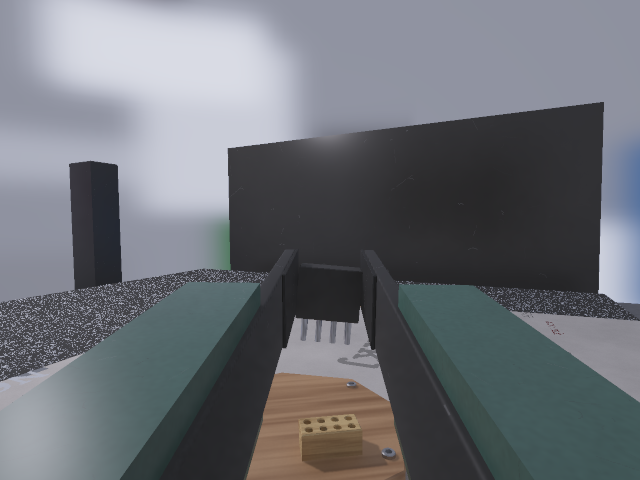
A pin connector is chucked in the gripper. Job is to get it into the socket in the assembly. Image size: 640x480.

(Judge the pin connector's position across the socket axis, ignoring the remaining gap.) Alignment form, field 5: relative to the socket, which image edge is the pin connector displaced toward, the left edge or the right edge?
Left edge
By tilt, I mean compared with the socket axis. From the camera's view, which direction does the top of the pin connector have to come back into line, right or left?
Left
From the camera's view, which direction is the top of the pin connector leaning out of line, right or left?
Right
